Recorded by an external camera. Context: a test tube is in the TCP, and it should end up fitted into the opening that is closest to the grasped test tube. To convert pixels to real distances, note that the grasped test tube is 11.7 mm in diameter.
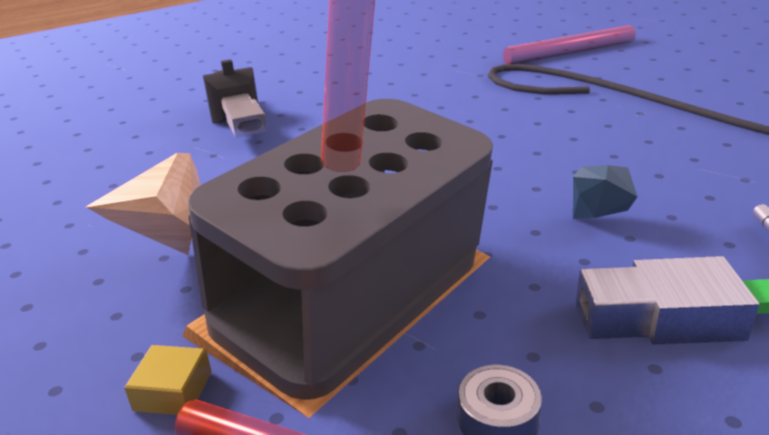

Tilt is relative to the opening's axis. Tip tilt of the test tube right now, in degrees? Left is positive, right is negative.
+3°
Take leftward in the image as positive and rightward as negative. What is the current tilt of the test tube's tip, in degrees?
3°
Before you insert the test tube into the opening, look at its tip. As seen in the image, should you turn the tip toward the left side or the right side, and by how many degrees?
The right side, 3 degrees
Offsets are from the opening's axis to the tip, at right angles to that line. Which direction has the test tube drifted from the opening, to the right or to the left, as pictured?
It has drifted to the left.
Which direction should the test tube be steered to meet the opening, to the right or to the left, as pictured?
It should be steered to the right.
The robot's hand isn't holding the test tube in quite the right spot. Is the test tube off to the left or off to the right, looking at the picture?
It's off to the left.
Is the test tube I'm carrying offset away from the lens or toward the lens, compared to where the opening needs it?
It's offset toward the lens.
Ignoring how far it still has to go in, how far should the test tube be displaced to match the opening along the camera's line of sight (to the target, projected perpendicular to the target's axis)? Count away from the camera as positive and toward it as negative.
+4 mm
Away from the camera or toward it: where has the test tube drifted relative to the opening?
Toward it
